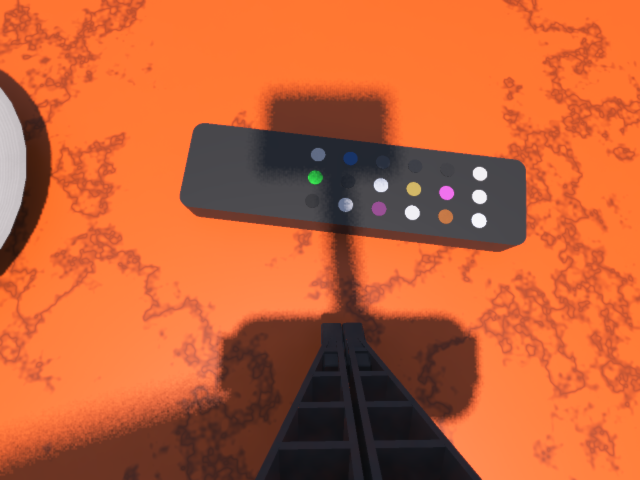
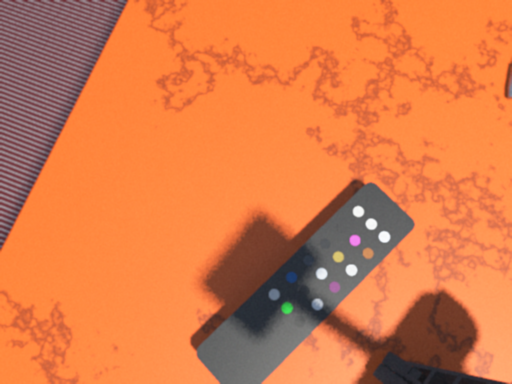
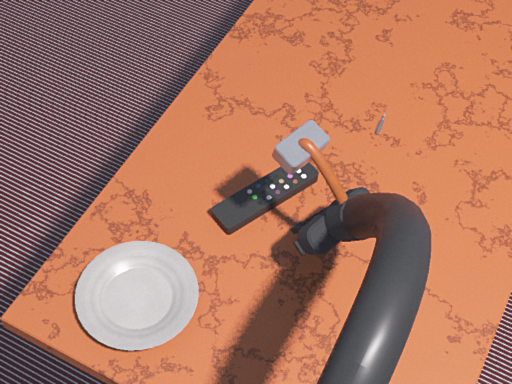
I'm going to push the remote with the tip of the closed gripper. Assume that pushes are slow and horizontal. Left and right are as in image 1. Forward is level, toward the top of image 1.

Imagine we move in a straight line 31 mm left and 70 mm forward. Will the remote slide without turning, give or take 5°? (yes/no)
no

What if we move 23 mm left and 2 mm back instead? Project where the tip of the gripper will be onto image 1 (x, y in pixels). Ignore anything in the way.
(291, 333)

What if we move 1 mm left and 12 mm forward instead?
(339, 305)
